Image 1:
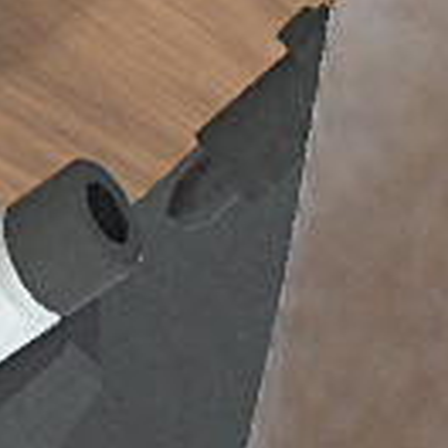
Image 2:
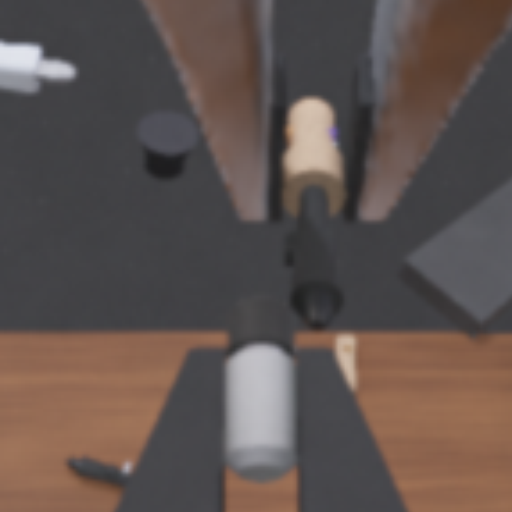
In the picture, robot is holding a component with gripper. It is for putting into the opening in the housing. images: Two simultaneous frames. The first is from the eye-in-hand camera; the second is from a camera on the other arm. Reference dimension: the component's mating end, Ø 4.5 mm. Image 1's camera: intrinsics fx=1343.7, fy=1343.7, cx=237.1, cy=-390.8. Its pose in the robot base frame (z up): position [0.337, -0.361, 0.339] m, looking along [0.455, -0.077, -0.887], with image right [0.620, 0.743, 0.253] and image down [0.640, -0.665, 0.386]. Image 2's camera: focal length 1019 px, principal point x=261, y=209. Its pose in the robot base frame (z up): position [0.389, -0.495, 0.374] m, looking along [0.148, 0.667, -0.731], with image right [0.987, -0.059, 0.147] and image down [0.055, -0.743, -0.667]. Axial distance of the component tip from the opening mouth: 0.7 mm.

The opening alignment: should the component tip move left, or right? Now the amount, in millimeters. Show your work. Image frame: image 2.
Tip at x=317, y=326, opening at x=261, y=313
Gap along the axis ≈ 0.7 mm
Pushed straight in, it lands at x=317, y=330
Its miss has a component of 56.2 px right
Scale that way ≈ 6.95 px/mm
Offset = 56.2 / 6.95 = 8.1 mm
=> left, 8.1 mm

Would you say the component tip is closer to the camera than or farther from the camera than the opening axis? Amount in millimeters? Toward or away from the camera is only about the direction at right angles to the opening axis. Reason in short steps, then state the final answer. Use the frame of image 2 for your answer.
Image 2: tip at x=317, y=326, opening at x=261, y=313
Image 1: tip at x=174, y=219, opening at x=107, y=211
Let g be the gap along the axis, d the offset away from image 2's camera, and s the offset to the right in image 2
s ≈ 8.1 mm
In image 2 it looks -1.9 mm out along the axis: 0.85 g - 0.52 d + 0.02 s = -1.9
In image 1 it looks 4.5 mm out along the axis: 0.9 g + 0.36 d + 0.25 s = 4.5
Solving: g = 0.7 mm, d = 5.1 mm
=> farther, 5.1 mm

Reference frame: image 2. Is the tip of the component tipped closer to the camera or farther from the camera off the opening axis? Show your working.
Tip at x=317, y=326
50 mm back along its center line: x=312, y=152
If it were straight, that would be at x=308, y=81
The difference has a component of 59.6 px farther from the camera
At about 3.7 px/mm, that's 59.6 / 3.7 = 16.1 mm
Its back end leans asin(16.1 / 50) = 19° that way, so its tip points closer to the camera
=> closer
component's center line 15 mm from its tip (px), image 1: x=300, y=94
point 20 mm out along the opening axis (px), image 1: x=304, y=75
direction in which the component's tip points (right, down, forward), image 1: [-0.73, 0.66, -0.18]
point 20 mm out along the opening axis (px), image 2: x=261, y=202
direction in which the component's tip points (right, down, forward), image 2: [-0.03, 0.56, -0.83]
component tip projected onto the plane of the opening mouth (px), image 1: x=168, y=224

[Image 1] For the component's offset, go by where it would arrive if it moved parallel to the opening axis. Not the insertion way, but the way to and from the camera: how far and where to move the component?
8.9 mm closer to the camera

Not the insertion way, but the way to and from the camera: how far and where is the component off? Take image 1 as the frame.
8.9 mm too far from the camera
